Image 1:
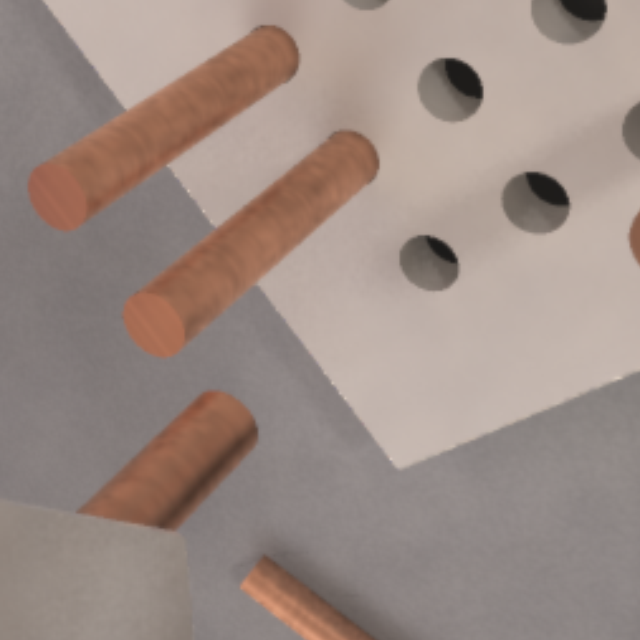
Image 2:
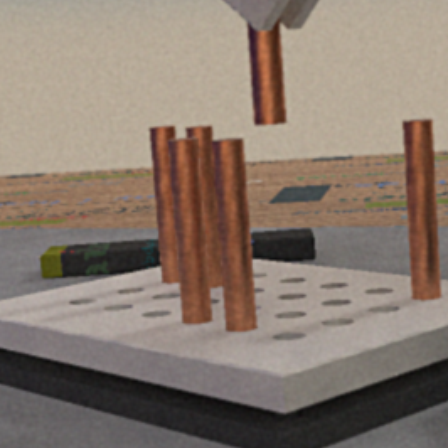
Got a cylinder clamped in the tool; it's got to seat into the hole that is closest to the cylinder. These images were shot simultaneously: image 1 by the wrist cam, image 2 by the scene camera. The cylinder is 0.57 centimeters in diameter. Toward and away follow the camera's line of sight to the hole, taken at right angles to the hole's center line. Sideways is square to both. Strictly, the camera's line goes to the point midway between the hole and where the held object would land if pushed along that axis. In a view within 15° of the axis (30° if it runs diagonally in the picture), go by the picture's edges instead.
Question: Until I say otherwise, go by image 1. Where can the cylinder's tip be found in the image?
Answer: x=224, y=423

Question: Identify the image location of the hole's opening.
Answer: x=428, y=263

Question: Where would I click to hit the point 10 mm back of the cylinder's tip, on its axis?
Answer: x=151, y=496

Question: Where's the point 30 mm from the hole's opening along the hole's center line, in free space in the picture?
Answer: x=276, y=424

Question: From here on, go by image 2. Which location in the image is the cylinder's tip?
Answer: x=270, y=123

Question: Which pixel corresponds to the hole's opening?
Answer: x=289, y=336

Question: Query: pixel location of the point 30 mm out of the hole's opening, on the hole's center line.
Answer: x=277, y=164

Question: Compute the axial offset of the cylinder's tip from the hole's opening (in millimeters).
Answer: 37 mm

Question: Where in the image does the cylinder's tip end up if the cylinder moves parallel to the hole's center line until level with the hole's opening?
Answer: x=284, y=331

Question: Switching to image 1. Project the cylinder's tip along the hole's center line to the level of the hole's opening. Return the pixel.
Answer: x=424, y=222

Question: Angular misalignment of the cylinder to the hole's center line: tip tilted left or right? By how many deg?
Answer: 0.0°

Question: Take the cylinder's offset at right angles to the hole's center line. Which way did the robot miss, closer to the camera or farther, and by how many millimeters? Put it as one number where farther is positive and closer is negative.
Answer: -3 mm

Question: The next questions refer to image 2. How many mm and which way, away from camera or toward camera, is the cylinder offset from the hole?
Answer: 4 mm away from the camera.

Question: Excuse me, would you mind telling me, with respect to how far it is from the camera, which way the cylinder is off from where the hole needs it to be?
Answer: Too far from the camera

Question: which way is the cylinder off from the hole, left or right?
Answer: left

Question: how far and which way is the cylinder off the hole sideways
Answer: 1 mm left
